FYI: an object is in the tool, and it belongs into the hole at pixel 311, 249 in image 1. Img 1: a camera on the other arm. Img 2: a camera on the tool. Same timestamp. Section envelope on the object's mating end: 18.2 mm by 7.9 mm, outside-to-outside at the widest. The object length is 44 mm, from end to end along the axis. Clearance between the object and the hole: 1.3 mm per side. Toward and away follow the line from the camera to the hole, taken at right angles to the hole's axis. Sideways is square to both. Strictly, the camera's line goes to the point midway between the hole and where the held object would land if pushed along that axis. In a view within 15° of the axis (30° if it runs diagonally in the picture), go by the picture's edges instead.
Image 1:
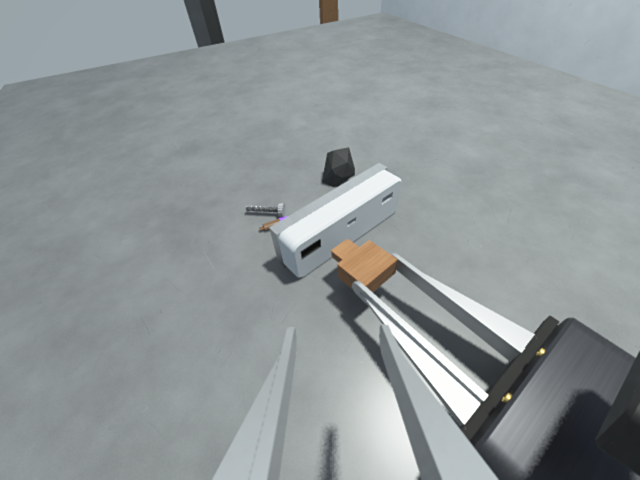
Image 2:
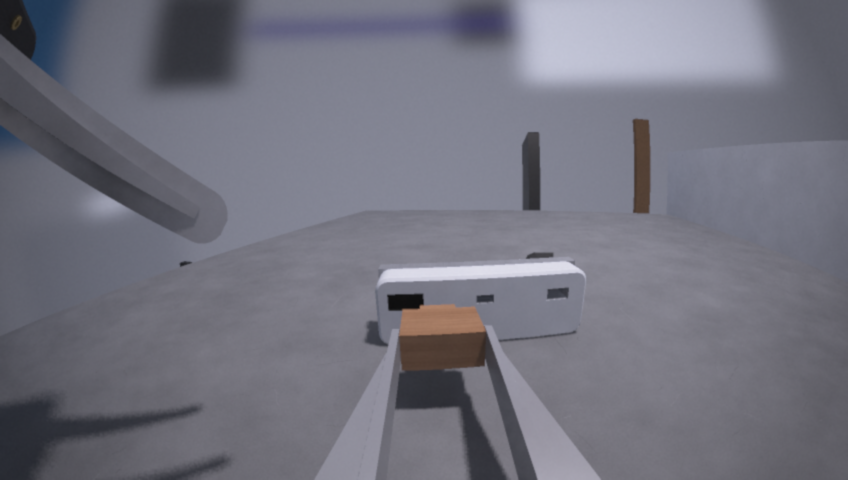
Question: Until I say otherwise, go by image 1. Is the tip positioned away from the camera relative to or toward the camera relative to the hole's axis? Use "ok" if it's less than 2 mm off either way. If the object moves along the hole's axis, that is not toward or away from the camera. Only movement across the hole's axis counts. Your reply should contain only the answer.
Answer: Away
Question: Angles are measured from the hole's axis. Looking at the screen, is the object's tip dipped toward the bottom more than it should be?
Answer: Yes
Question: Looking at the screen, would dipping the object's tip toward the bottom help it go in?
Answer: No
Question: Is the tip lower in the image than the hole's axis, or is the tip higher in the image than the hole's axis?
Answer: Higher
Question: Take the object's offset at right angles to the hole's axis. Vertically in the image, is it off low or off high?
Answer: High
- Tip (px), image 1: (339, 247)
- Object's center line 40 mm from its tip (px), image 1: (376, 276)
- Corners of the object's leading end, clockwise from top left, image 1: (331, 250), (346, 238), (347, 245), (331, 256)
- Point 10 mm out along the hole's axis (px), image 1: (319, 256)
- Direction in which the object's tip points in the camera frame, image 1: [-0.65, -0.51, 0.57]
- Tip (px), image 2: (437, 311)
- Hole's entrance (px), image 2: (405, 302)
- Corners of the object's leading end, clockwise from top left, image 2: (420, 305), (453, 304), (453, 317), (421, 318)
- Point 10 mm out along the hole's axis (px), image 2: (404, 309)
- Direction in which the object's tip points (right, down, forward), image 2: [-0.01, -0.16, 0.99]
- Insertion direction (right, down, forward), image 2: [0.00, -0.20, 0.98]
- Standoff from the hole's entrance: 14.5 mm
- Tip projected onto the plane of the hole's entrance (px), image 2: (436, 301)
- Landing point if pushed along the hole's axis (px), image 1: (327, 237)
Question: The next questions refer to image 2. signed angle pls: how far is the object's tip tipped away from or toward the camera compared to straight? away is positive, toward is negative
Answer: +2°
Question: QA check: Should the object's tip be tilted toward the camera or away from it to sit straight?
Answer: The tip should be tilted 2° toward the camera.
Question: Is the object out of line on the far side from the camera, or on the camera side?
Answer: On the camera side, 1.2 mm.
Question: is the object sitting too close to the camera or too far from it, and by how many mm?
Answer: too close to the camera, 1.2 mm
